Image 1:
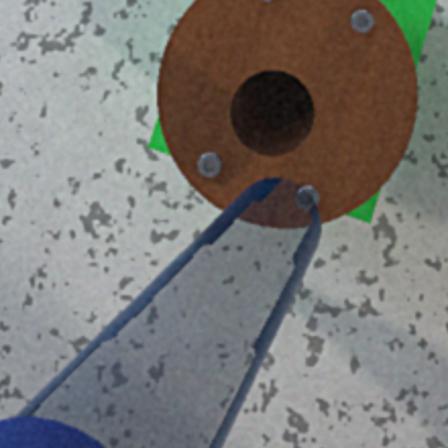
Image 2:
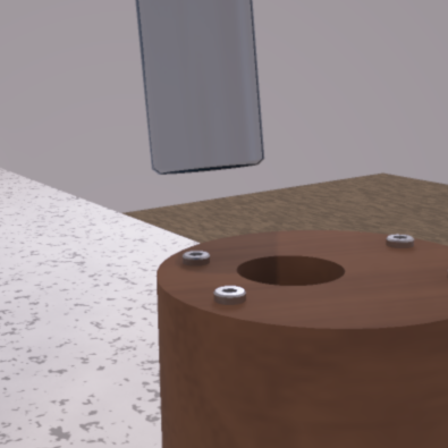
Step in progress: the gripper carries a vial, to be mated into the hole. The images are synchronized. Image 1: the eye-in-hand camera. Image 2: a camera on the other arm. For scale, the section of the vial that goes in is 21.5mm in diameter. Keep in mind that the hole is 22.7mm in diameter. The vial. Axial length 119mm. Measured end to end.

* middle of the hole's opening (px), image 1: (272, 112)
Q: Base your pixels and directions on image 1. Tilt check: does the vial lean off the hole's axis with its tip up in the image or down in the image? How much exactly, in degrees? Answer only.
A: 0°
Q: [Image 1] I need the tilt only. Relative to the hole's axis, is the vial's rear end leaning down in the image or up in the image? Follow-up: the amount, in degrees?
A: 0°
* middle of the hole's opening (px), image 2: (290, 269)
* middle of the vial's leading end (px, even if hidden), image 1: (276, 224)
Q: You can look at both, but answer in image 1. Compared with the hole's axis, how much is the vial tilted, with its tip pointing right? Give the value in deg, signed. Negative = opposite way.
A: 8
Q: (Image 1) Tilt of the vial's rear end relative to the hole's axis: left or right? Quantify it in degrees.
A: 8° left
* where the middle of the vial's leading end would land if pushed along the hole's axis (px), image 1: (281, 197)
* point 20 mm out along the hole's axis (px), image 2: (291, 176)
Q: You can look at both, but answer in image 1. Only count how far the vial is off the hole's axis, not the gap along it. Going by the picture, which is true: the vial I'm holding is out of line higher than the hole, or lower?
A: lower
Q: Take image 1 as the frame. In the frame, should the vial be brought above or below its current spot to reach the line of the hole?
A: Above
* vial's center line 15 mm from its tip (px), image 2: (201, 89)
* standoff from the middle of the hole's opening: 24.4 mm
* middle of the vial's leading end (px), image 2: (208, 169)
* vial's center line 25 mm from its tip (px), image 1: (251, 259)
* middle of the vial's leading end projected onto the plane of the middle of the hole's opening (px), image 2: (209, 290)
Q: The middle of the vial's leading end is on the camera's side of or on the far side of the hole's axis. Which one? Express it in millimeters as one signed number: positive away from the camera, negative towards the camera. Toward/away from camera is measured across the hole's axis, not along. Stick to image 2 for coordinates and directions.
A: -14.7
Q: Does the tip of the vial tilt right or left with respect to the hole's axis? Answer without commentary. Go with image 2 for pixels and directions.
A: right
